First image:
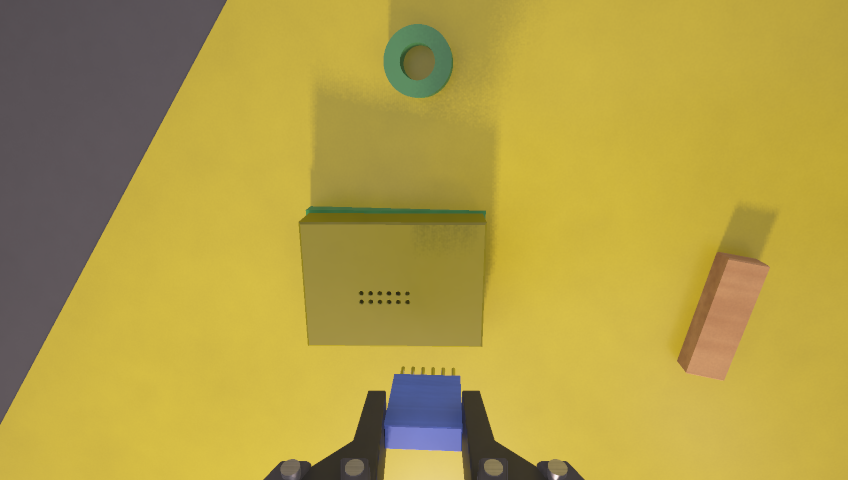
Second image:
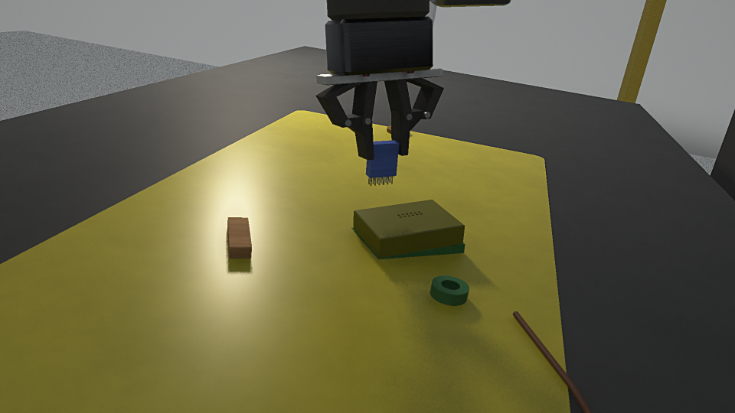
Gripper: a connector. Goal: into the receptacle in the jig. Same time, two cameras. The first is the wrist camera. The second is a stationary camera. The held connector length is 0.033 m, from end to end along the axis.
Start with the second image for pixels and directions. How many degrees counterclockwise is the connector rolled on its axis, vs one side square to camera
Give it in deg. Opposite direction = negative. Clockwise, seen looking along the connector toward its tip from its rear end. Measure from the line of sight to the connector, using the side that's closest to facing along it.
+26
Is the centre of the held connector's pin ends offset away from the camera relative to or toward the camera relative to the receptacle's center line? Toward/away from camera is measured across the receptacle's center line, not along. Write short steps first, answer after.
The second image: tip at (380, 184), receptacle at (410, 214)
The first image: tip at (428, 373), receptacle at (384, 297)
Let g be the gap along the axis, d the offset away from the second image's camera, and s the offset to the right in the second image
s ≈ -24.0 mm
In the second image it looks 21.6 mm out along the axis: 0.91 g + 0.42 d + 0.01 s = 21.6
In the first image it looks 21.7 mm out along the axis: 0.4 g + 0.9 d - 0.19 s = 21.7
Solving: g = 19.1 mm, d = 10.5 mm
So: Away
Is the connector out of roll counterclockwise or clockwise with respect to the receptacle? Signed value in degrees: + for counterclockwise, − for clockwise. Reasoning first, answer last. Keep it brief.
Across its tip, its midline runs from (369, 184) to (390, 183)
Matched to the receptacle, that would run from (369, 184) to (390, 183)
So it's rolled about 0°
So: 0
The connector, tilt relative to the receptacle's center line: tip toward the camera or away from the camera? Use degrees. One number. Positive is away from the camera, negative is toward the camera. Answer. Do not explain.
-2
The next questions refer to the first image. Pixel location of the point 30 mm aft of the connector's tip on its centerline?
(423, 431)
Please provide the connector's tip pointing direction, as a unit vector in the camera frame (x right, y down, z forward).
[0.05, -0.28, 0.96]
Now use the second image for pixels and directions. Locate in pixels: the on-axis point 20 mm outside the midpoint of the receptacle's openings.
(411, 190)
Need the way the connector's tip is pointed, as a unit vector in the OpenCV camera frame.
[-0.07, 0.92, 0.39]
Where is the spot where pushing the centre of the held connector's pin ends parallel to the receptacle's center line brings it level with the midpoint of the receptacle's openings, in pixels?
(379, 206)
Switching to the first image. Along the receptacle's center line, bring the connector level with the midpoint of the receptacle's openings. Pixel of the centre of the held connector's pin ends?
(428, 345)
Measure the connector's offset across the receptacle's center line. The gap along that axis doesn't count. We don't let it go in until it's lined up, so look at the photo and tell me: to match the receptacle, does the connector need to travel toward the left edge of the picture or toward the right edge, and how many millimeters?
Toward the left edge, 19.0 mm
